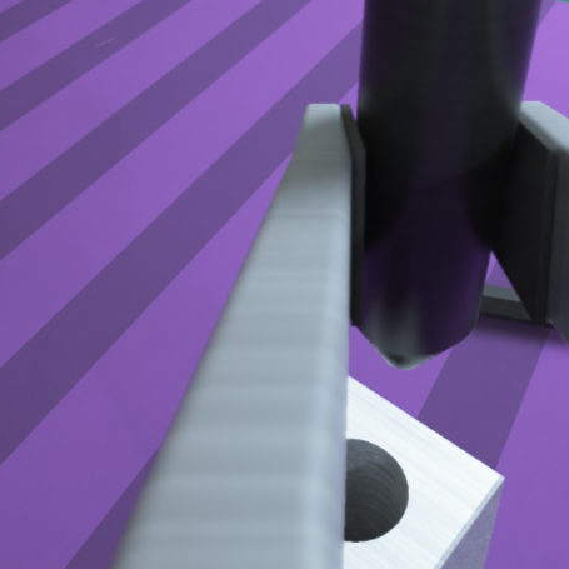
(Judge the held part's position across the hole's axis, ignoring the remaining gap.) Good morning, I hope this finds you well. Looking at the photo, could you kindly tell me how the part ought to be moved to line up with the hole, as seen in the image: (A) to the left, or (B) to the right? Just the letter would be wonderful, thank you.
A
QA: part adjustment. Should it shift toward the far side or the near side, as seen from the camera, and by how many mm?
Near side, 3.3 mm
